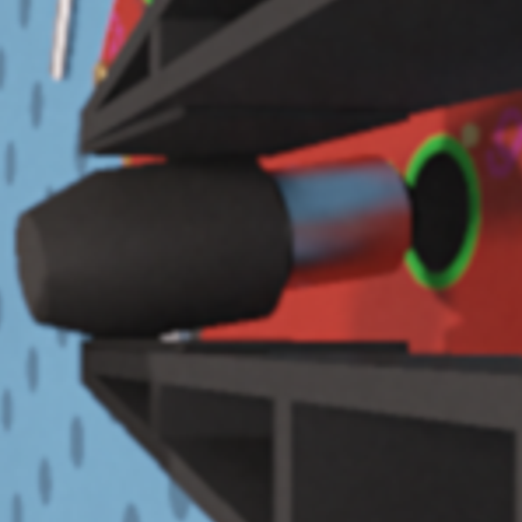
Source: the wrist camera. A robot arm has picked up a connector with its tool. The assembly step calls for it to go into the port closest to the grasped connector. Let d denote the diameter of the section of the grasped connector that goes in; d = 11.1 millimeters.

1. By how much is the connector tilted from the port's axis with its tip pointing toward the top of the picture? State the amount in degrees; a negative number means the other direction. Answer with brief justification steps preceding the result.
Tip at [395, 211]
30 mm back along its center line: [76, 261]
If it were straight, that would be at [72, 208]
The difference has a component of 53.2 px toward the bottom of the picture
At about 11.46 px/mm, that's 53.2 / 11.46 = 4.6 mm
Its back end leans asin(4.6 / 30) = 9° that way, so its tip points toward the top of the picture
So: 9
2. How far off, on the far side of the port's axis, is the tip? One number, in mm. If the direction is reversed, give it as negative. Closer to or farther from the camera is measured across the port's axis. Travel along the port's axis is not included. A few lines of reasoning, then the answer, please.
Tip at [395, 211], port at [438, 212]
Gap along the axis ≈ 4.1 mm
Pushed straight in, it lands at [438, 212]
Its miss has a component of 0.2 px to the near side
Scale that way ≈ 5.72 px/mm
Offset = 0.2 / 5.72 = 0.0 mm
So: 0.0
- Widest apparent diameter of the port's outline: 125 px
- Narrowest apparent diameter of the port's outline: 64 px
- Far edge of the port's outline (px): [407, 212]
